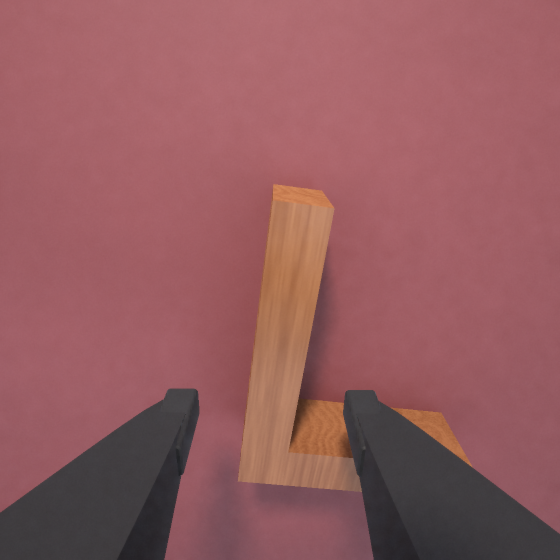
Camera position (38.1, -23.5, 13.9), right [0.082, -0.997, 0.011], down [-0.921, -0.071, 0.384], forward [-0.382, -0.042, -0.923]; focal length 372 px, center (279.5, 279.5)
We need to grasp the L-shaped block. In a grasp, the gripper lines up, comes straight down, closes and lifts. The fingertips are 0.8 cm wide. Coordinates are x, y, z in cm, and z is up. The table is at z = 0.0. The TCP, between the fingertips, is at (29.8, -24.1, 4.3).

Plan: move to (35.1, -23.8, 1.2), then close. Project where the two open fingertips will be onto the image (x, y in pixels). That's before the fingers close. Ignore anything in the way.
(209, 217) and (345, 219)

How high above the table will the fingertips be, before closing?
1.2 cm

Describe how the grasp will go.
It's held firmly, and lifts cleanly.

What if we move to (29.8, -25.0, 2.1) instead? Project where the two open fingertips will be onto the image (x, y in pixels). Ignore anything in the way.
(235, 363) and (358, 364)

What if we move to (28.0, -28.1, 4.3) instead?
(315, 448) and (449, 449)
